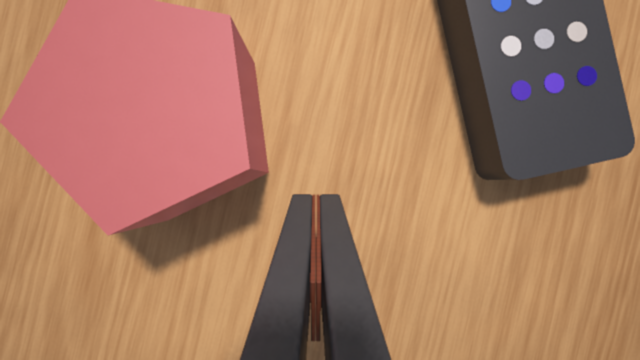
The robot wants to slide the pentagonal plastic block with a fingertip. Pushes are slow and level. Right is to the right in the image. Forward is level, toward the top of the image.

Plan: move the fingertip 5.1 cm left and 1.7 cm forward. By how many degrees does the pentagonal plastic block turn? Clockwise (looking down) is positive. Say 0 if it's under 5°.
16

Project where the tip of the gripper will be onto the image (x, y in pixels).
(163, 168)

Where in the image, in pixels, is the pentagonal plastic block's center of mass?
(164, 118)

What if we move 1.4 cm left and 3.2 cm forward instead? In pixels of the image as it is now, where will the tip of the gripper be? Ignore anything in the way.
(273, 126)
